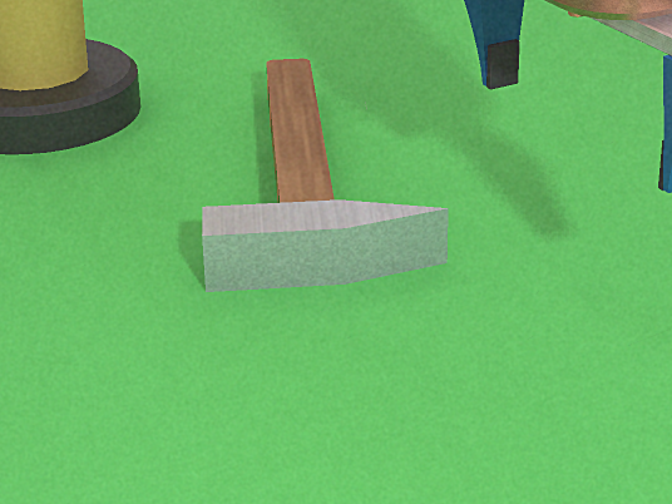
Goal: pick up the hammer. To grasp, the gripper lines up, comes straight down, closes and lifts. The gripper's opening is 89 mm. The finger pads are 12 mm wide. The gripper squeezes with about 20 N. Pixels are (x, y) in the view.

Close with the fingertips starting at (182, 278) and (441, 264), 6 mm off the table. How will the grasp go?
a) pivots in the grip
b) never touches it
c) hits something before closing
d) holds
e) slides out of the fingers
e
